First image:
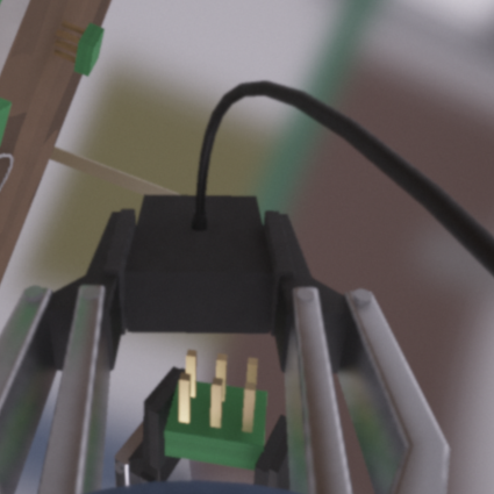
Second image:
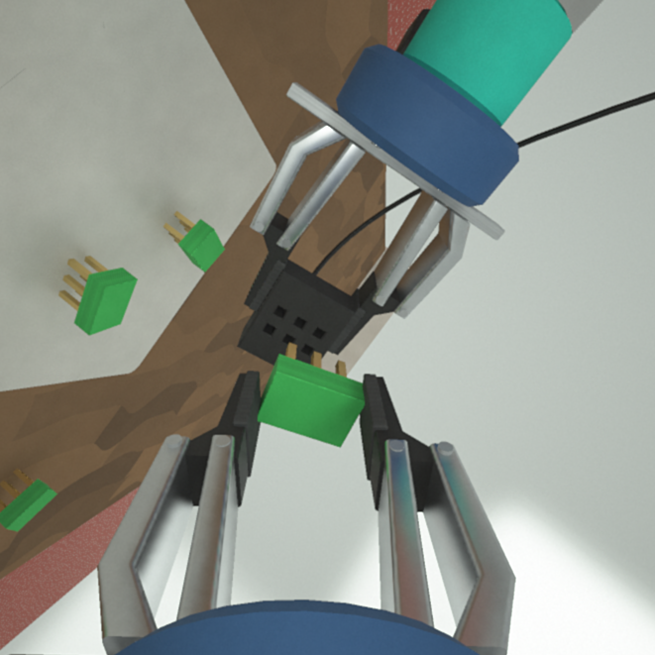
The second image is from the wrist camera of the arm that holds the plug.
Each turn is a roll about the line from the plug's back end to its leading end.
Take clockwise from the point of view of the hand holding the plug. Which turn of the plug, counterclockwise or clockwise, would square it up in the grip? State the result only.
Counterclockwise
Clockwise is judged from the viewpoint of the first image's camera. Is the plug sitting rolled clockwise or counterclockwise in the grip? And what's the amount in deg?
21 deg counterclockwise
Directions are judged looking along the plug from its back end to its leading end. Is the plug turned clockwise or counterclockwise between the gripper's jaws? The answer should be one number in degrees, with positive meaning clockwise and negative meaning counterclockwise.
+21
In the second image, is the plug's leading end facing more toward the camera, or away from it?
Away
